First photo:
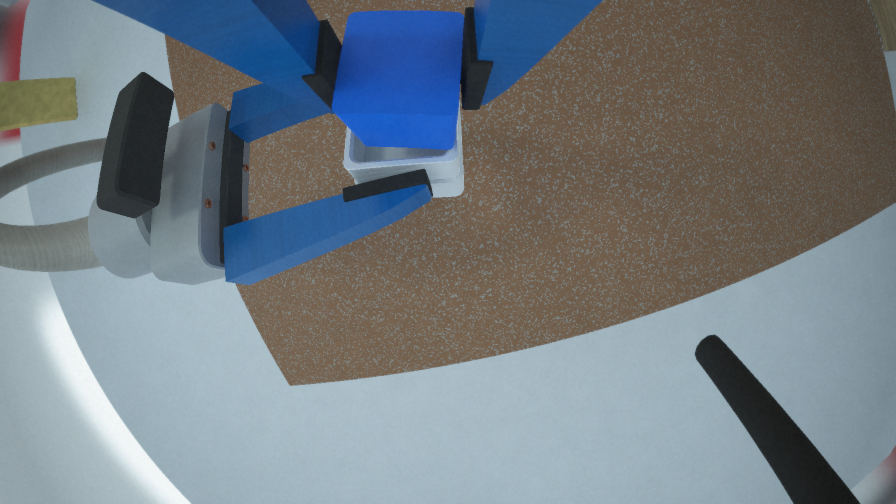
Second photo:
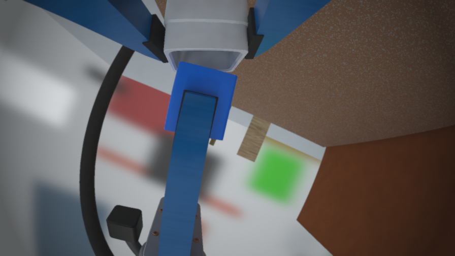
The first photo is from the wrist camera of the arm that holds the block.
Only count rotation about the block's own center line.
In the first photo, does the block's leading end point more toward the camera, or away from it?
Away
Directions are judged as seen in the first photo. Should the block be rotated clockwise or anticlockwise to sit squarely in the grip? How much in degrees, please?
6° anticlockwise
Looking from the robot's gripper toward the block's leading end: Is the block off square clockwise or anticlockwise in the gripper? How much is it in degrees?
6° clockwise
